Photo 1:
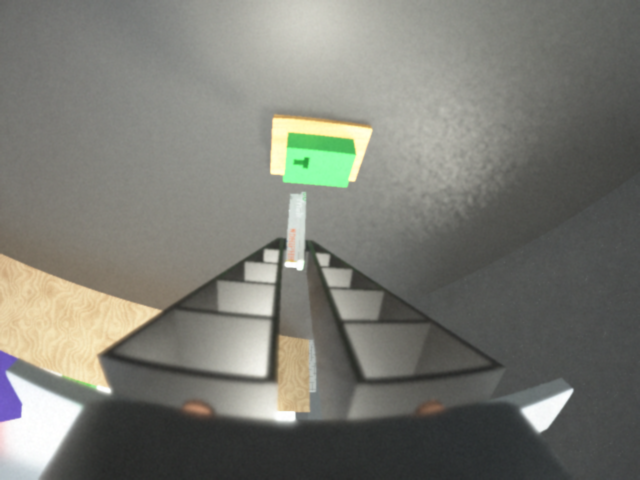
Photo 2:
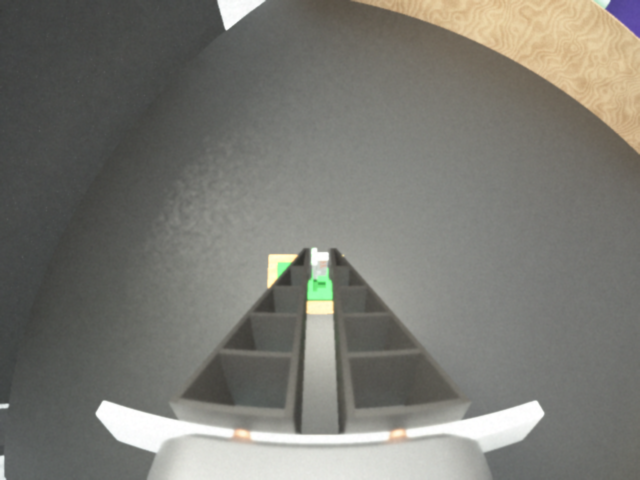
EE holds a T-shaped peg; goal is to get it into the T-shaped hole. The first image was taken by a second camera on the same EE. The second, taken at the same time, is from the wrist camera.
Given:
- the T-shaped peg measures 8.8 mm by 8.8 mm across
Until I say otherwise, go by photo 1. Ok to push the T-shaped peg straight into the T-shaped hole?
Not yet. Move the T-shaped peg 1 mm to the right and 4 mm nearer to the camera. Then guide it straight in.
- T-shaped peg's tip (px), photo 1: (297, 196)
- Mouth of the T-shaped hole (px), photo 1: (301, 162)
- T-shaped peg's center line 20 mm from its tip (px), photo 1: (296, 223)
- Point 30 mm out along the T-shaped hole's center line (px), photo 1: (300, 197)
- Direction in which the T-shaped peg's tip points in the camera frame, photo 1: [0.00, -0.84, 0.55]
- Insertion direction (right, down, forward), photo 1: [-0.02, -0.84, 0.54]
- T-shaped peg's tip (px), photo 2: (320, 273)
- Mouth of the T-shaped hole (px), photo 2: (319, 284)
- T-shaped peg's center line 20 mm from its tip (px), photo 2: (320, 267)
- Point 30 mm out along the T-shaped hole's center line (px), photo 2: (318, 277)
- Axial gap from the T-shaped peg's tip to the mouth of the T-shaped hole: 25 mm
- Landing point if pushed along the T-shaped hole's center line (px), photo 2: (320, 279)
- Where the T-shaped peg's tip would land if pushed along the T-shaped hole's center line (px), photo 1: (299, 166)

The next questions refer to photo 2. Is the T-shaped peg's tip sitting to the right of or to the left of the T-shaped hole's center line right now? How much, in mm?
1 mm right

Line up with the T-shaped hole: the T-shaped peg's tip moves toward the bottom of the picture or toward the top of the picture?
Down

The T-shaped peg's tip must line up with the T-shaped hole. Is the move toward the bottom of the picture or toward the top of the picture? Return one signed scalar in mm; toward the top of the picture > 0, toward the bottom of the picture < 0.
-4
